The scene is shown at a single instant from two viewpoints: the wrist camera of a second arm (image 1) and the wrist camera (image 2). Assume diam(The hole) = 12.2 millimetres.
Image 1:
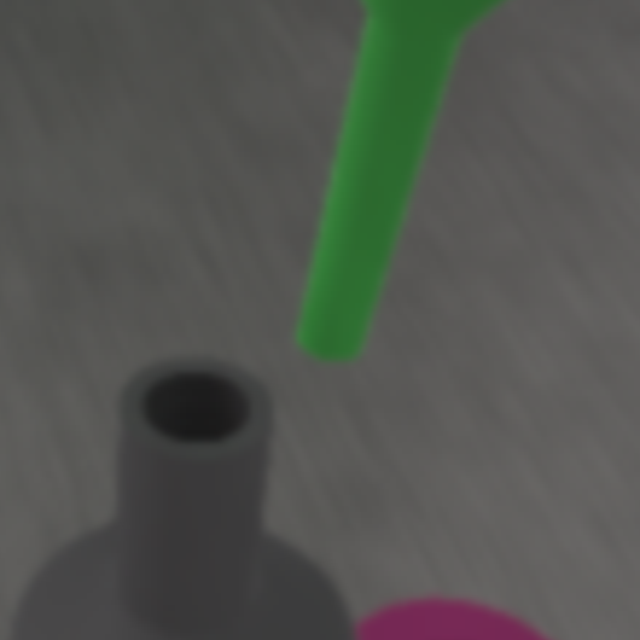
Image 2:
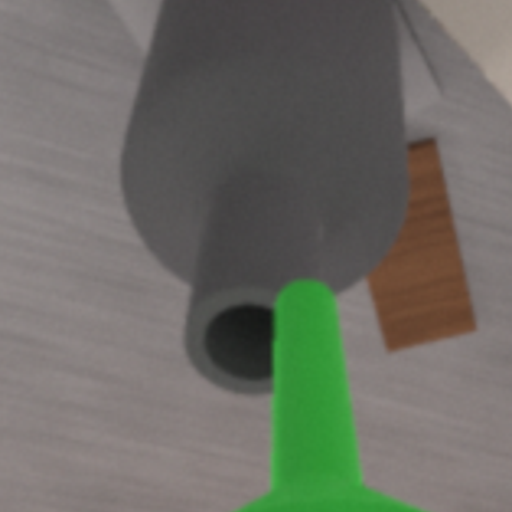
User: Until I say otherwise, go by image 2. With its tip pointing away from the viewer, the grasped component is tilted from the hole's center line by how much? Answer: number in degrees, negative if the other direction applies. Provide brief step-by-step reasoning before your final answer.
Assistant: Tip at (306, 307)
30 mm back along its center line: (315, 456)
If it were straight, that would be at (298, 482)
The difference has a component of 25.7 px toward the viewer
At about 7.47 px/mm, that's 25.7 / 7.47 = 3.4 mm
Its tail end leans asin(3.4 / 30) = 7° that way, so its tip points away from the viewer
Final answer: 7
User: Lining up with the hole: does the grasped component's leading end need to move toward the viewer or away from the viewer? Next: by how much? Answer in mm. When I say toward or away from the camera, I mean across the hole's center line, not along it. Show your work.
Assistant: Image 2: tip at (306, 307), hole at (251, 343)
Image 1: tip at (329, 341), hole at (196, 406)
Let g be the gap along the axis, d the offset away from image 2's camera, and s the offset to the right in image 2
s ≈ 6.3 mm
In image 2 it looks -4.9 mm out along the axis: 0.6 g + 0.8 d - 0.03 s = -4.9
In image 1 it looks 7.8 mm out along the axis: 0.75 g - 0.37 d - 0.54 s = 7.8
Solving: g = 8.8 mm, d = -12.5 mm
Final answer: 12.5 mm away
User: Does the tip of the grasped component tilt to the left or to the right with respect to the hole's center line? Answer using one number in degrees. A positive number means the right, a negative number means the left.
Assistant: -3
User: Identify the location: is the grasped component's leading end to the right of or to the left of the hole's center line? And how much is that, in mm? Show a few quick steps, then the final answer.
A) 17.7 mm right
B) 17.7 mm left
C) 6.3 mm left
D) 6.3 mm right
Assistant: Tip at (306, 307), hole at (251, 343)
Gap along the axis ≈ 8.8 mm
Pushed straight in, it lands at (308, 265)
Its miss has a component of 50.9 px to the right
Scale that way ≈ 8.02 px/mm
Offset = 50.9 / 8.02 = 6.3 mm
Final answer: D
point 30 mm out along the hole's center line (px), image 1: (208, 181)
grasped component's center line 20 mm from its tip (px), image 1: (371, 185)
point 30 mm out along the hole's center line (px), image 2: (236, 506)
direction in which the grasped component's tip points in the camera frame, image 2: [-0.11, -0.59, 0.80]
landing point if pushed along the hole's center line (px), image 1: (322, 402)
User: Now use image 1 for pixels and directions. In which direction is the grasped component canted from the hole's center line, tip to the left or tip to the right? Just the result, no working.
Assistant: left
